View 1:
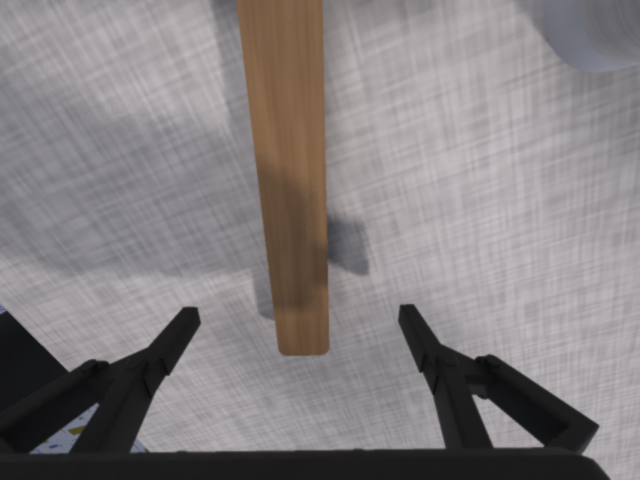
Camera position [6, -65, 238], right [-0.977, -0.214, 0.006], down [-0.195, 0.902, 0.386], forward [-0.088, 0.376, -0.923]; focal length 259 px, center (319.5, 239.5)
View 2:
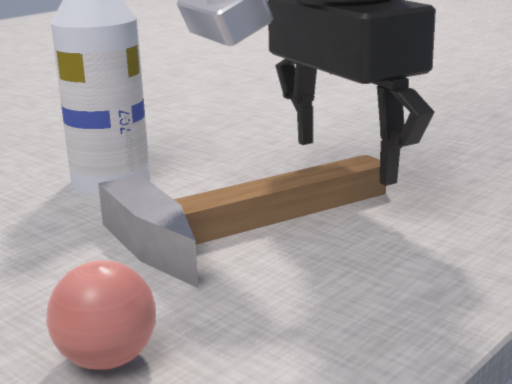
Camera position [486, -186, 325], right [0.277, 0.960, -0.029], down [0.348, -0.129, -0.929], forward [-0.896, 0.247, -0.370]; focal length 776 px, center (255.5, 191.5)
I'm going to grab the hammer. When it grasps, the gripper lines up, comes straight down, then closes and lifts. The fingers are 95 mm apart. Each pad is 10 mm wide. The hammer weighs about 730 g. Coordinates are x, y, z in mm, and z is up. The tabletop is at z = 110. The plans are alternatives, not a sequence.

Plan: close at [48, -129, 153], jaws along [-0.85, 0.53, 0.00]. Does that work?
No.

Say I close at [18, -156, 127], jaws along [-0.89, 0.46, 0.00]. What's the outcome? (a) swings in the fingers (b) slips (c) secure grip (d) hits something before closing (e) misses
b
